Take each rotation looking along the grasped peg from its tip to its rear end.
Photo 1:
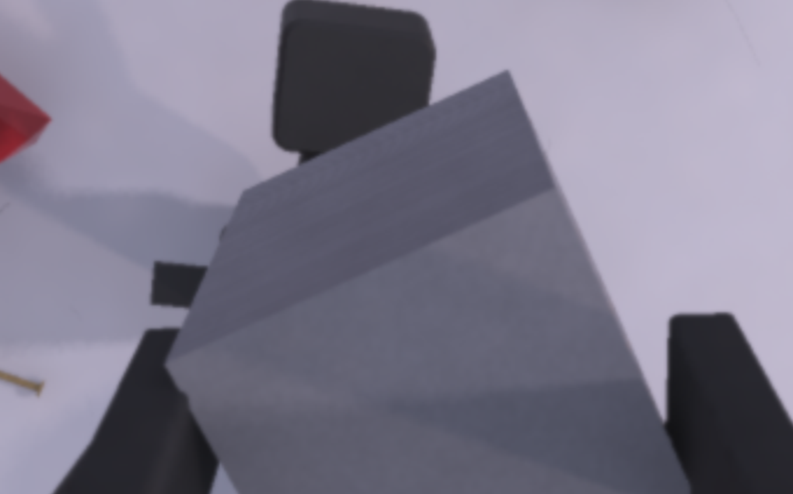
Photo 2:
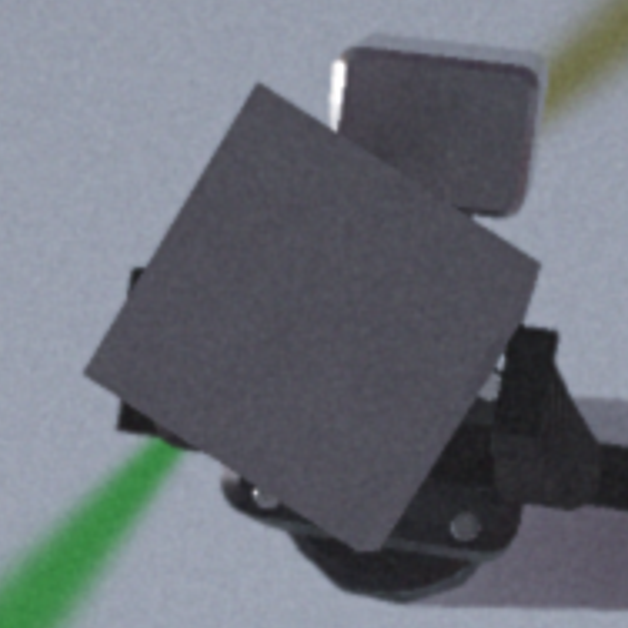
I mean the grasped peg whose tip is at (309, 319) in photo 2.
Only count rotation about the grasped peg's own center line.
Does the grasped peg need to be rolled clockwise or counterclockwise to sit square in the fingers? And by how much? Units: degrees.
23 deg counterclockwise

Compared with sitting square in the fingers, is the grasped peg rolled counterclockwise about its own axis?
no
